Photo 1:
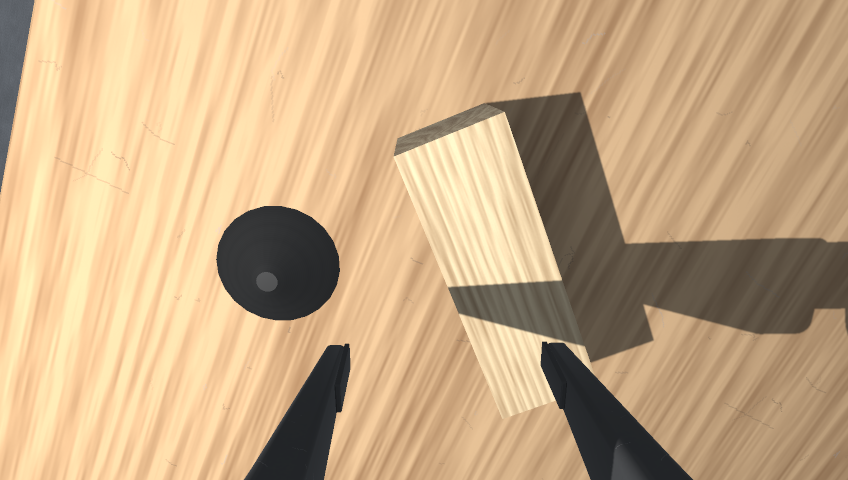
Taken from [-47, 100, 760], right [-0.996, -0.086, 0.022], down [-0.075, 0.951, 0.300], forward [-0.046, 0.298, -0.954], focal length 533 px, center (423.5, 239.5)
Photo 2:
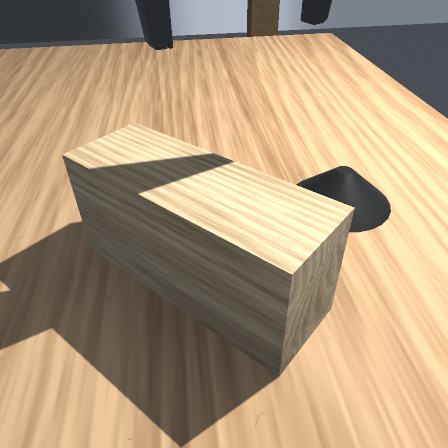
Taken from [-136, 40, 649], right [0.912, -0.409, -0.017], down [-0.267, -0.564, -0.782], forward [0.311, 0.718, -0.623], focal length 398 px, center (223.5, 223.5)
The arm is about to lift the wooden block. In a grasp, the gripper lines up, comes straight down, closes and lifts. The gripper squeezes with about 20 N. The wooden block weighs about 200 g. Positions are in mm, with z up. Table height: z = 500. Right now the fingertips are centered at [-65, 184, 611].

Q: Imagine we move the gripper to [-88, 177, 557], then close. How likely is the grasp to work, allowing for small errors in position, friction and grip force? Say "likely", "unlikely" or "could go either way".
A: could go either way

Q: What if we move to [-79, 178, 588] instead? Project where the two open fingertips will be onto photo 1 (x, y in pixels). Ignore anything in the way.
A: [398, 310] and [567, 308]

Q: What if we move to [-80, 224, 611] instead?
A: [391, 463] and [568, 460]

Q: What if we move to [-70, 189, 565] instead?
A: [374, 308] and [523, 307]

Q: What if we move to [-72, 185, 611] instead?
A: [371, 361] and [561, 358]
